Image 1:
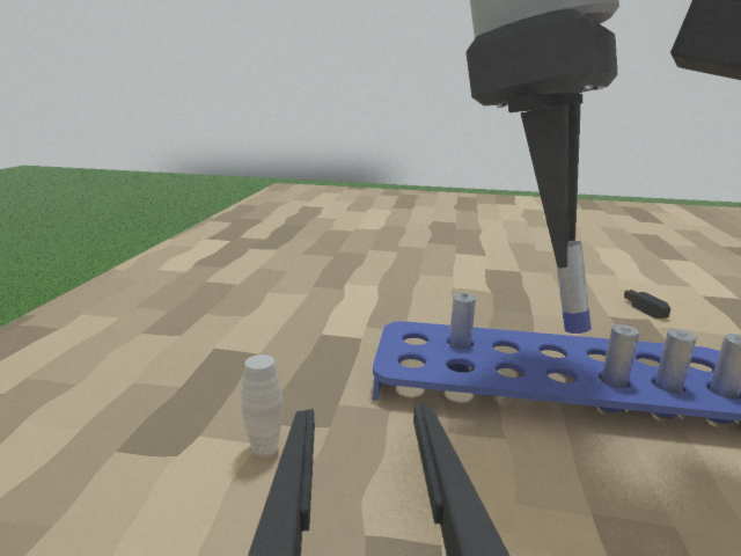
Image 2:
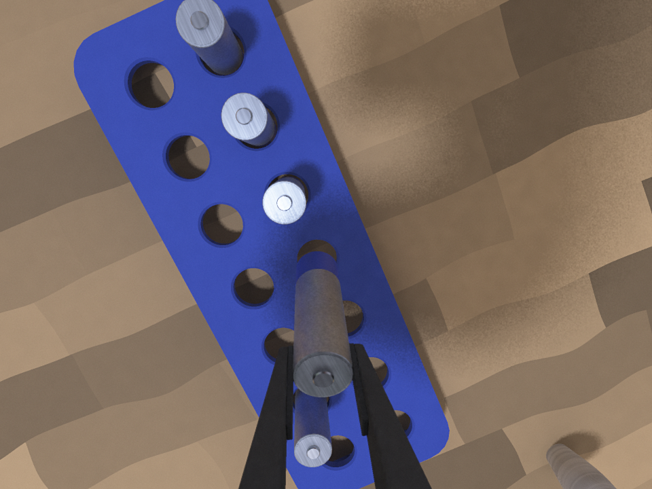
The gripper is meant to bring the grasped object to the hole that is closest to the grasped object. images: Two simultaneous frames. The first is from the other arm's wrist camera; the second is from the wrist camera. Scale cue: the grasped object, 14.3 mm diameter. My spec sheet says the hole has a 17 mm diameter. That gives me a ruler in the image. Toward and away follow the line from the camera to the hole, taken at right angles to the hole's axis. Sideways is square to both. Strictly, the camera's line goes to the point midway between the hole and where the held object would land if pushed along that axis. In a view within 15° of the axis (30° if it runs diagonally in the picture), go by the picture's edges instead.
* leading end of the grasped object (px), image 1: (577, 329)
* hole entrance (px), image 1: (562, 374)
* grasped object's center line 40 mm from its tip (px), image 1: (569, 261)
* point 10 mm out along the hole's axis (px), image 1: (564, 359)
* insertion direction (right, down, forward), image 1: [-0.02, 0.94, 0.35]
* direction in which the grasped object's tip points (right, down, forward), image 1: [0.19, 0.96, 0.20]
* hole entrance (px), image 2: (317, 259)
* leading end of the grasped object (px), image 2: (316, 269)
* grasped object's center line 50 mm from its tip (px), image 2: (323, 376)
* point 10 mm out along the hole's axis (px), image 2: (318, 265)
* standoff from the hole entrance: 29.7 mm
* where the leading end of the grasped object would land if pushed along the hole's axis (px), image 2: (314, 250)
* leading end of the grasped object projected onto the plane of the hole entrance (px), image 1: (569, 375)

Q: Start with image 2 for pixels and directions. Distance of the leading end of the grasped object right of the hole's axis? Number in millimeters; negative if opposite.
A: -1.3

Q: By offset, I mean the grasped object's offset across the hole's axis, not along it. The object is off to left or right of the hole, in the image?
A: Left

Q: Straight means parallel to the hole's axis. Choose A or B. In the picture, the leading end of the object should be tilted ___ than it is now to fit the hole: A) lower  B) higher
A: A

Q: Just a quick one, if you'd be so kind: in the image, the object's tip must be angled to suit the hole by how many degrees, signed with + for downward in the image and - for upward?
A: +15°

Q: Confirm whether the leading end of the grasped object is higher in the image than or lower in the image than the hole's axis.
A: higher
